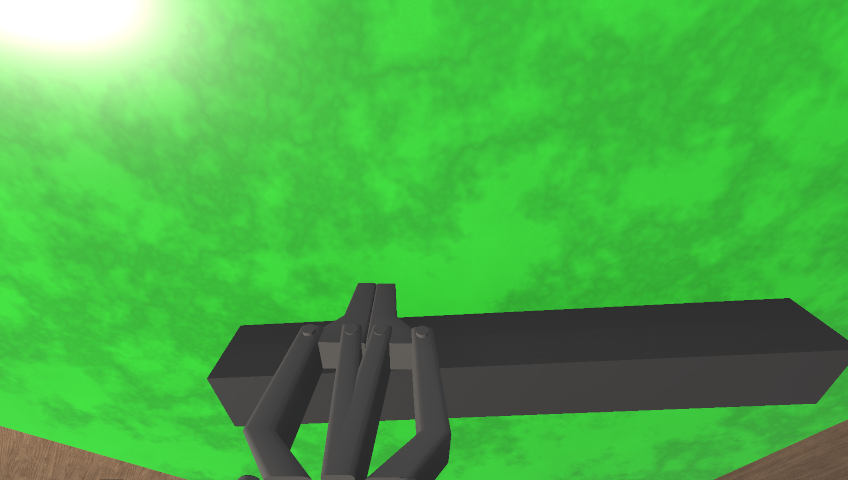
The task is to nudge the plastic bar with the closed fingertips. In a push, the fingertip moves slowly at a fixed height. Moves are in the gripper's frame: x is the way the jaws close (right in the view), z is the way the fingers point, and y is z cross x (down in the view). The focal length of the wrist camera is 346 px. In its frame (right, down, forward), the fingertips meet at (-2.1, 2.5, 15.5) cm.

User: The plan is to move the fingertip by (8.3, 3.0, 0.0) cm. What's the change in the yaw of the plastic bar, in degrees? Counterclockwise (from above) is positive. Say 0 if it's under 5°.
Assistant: 0
